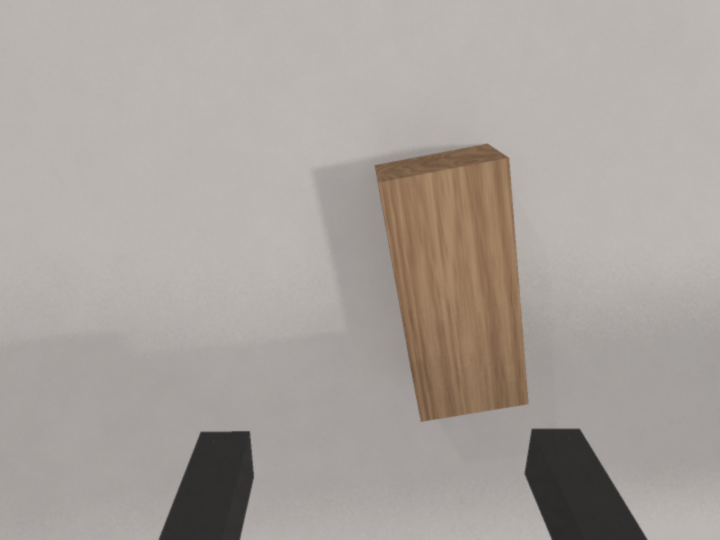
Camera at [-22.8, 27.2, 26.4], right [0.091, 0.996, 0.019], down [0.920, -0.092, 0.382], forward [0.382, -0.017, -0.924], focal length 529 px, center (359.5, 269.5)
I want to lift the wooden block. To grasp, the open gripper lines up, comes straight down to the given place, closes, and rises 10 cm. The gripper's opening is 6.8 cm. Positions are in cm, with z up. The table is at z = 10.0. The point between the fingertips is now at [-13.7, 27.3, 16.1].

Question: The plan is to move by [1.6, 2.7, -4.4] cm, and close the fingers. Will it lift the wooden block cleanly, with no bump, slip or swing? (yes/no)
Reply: yes

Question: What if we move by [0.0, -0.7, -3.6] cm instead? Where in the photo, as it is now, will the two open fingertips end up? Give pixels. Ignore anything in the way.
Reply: [249, 373] and [469, 372]

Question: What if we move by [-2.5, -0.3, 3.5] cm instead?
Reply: [169, 487] and [577, 483]

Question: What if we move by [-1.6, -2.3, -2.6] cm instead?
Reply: [178, 350] and [420, 348]

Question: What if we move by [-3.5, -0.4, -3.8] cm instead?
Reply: [239, 264] and [475, 264]
